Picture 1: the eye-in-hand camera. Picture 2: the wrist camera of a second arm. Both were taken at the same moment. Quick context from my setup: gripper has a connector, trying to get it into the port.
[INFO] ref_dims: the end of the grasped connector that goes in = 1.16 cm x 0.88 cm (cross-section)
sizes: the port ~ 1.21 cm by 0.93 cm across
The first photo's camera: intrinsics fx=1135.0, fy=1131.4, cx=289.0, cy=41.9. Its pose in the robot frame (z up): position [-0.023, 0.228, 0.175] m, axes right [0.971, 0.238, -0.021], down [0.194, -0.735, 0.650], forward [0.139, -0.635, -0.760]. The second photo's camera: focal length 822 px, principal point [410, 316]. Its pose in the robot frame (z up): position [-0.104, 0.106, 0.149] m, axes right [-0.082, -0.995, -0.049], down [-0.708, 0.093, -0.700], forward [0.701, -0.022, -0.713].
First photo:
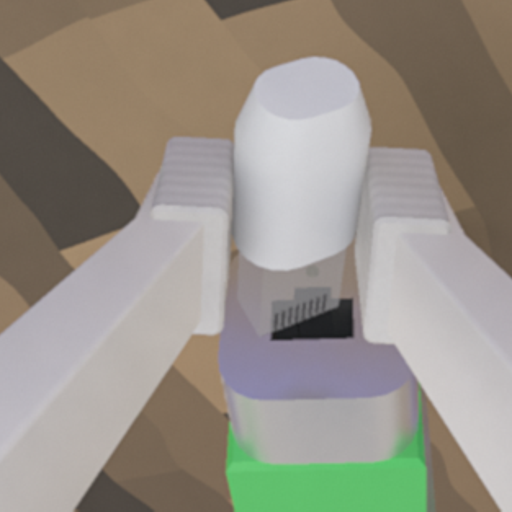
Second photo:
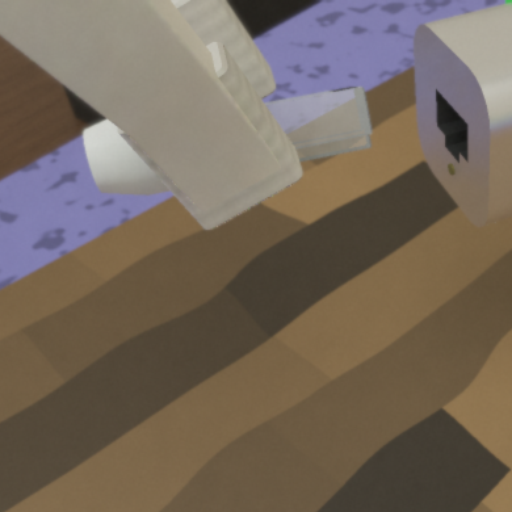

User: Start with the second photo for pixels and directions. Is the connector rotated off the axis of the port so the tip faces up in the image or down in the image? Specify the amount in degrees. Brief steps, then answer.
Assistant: Tip at [362, 109]
30 mm back along its center line: [158, 148]
If it were straight, that would be at [161, 162]
The difference has a component of 15.6 px up in the image
At about 7.34 px/mm, that's 15.6 / 7.34 = 2.1 mm
Its back end leans asin(2.1 / 30) = 4° that way, so its tip points down in the image
Answer: down, 4°
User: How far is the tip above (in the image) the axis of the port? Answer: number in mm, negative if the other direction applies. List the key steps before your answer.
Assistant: Tip at [362, 109], port at [451, 125]
Gap along the axis ≈ 15.5 mm
Pushed straight in, it lands at [456, 83]
Its miss has a component of 38.6 px up in the image
Scale that way ≈ 6.52 px/mm
Offset = 38.6 / 6.52 = 5.9 mm
Answer: +5.9
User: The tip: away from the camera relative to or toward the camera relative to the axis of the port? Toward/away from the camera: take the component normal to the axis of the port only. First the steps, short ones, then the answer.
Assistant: The second photo: tip at [362, 109], port at [451, 125]
The first photo: tip at [287, 303], port at [312, 319]
Let g be the gap along the axis, d the offset away from the second photo's camera, and s the offset downward in the second photo
s ≈ -5.9 mm
In the second photo it looks 12.2 mm out along the axis: 0.94 g + 0.35 d + 0.01 s = 12.2
In the first photo it looks -3.0 mm across the axis (right is positive): 0.88 d - 0.47 s = -3.0
Solving: g = 15.5 mm, d = -6.6 mm
Answer: toward
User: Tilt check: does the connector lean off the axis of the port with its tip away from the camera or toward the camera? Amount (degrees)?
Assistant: toward, 7°
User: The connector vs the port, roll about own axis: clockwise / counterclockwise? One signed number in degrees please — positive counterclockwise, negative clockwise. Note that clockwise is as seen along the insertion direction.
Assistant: +28
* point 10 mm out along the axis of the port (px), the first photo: [307, 276]
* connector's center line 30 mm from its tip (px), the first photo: [301, 143]
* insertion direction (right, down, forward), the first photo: [0.08, 0.76, 0.65]
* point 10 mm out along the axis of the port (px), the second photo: [394, 141]
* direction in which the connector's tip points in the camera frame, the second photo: [0.96, -0.22, 0.15]
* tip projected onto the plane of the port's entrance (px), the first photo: [296, 370]
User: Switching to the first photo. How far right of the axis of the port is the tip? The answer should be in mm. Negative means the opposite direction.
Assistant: -3.1
